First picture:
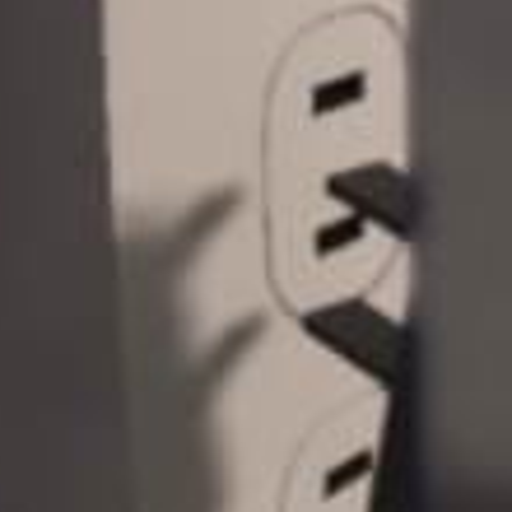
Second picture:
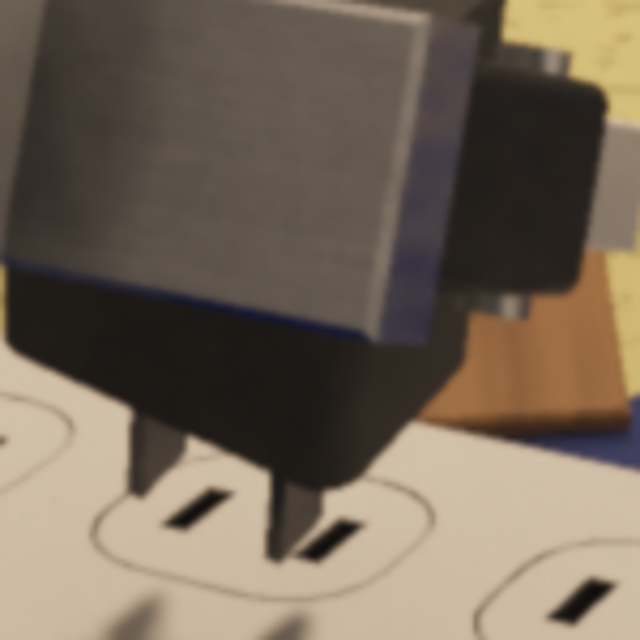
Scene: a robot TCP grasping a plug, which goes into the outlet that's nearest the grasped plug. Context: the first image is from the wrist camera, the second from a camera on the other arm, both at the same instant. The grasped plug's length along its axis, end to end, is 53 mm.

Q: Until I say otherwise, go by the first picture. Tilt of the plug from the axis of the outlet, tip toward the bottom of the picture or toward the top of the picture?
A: Up
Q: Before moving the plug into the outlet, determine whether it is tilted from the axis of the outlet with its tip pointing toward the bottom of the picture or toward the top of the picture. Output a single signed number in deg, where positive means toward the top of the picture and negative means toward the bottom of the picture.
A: +16.6
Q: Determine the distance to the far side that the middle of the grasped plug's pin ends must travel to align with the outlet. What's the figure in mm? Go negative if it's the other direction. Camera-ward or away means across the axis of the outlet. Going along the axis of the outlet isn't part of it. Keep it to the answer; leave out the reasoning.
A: +8
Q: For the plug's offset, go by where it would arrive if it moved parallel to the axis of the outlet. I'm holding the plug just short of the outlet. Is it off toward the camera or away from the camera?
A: It's off toward the camera.
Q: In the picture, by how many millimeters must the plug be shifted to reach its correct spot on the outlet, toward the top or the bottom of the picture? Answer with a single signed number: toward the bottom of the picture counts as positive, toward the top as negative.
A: -7 mm
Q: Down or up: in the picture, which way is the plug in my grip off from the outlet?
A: down
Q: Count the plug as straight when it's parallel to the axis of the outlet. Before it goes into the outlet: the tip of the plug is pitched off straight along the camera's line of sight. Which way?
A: Away from the lens
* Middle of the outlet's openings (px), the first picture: [339, 164]
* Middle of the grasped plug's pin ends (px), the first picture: [337, 242]
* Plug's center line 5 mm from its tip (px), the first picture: [379, 270]
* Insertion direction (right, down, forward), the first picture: [-0.90, -0.20, 0.38]
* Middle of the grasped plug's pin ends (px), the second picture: [224, 509]
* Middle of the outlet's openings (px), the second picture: [263, 524]
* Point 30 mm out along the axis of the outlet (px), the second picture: [239, 184]
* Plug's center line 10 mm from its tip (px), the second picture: [230, 413]
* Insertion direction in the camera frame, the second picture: [0.03, 0.94, 0.34]
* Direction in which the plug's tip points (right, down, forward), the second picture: [-0.11, 0.81, 0.57]
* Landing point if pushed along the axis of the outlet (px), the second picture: [229, 586]
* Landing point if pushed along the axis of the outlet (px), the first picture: [271, 229]
